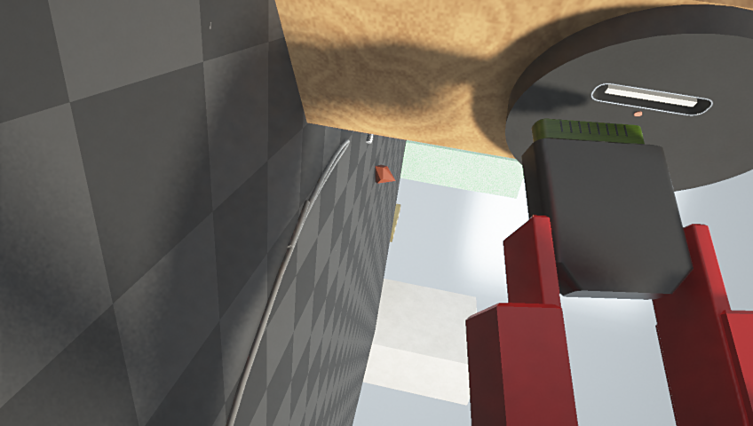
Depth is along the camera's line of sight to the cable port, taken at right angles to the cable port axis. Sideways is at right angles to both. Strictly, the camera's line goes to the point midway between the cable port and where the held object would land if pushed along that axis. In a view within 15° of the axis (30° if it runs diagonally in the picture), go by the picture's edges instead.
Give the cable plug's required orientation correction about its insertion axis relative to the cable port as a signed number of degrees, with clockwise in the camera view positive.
-7°

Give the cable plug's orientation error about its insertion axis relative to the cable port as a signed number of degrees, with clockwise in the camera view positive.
7°

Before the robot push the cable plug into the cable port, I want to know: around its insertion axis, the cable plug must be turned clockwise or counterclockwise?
Counterclockwise

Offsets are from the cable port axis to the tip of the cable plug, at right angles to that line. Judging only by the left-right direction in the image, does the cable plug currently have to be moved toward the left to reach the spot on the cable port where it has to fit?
No

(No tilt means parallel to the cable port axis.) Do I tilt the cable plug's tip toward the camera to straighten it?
No.

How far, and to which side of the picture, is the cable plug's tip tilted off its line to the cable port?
9° to the left

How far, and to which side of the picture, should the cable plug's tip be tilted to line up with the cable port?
9° to the right
